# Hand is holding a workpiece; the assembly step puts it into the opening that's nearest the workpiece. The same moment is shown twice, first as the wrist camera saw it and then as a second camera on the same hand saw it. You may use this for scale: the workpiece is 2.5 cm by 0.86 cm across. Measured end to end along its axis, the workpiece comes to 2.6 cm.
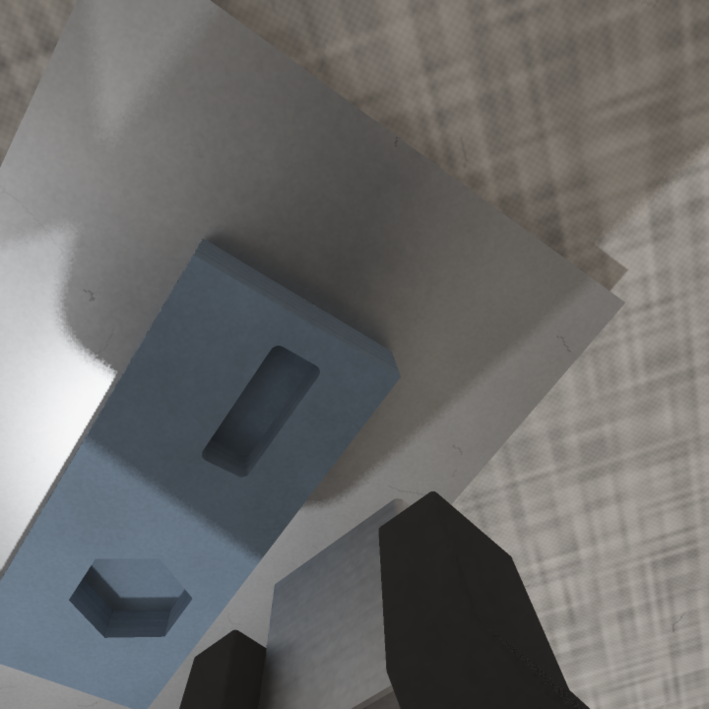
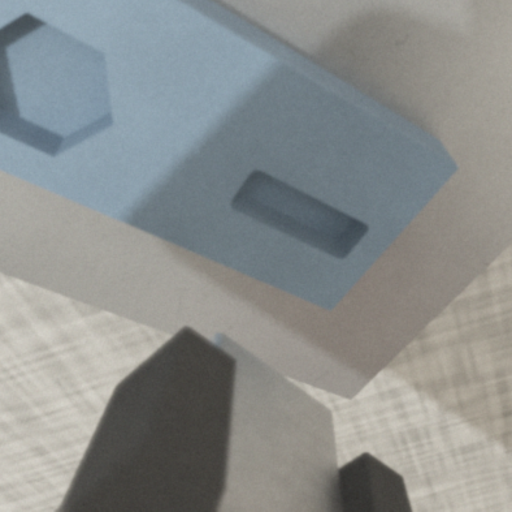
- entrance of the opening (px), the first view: (259, 414)
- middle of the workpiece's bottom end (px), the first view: (353, 557)
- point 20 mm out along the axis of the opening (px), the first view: (253, 484)
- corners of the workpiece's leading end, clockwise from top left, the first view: (271, 584), (398, 493), (439, 528), (313, 613)
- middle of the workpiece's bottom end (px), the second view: (260, 386)
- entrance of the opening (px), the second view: (301, 217)
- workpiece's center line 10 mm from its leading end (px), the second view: (259, 439)
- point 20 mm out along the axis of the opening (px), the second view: (317, 292)
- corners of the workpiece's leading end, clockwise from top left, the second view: (182, 359), (219, 328), (334, 411), (297, 436)
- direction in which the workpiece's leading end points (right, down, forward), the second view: [0.00, -0.48, 0.87]
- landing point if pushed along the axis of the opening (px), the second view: (252, 278)
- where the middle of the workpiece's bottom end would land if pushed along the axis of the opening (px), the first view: (340, 457)

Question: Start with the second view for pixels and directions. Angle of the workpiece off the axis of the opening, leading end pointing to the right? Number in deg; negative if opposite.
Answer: 4.1

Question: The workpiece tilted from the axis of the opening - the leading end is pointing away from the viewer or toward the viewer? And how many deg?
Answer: 5.2 degrees away

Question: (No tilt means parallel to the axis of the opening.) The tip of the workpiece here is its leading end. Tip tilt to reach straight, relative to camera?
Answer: 5.2° toward the camera.

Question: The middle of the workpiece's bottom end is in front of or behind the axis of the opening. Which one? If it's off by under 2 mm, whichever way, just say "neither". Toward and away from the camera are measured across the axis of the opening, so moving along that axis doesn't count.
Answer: behind

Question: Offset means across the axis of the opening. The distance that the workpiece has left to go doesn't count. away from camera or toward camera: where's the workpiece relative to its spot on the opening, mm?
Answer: away from camera, 13.0 mm

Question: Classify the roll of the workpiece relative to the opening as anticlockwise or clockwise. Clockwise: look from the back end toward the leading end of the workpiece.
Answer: clockwise

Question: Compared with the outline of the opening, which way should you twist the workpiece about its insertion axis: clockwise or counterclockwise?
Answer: Twist it counterclockwise.
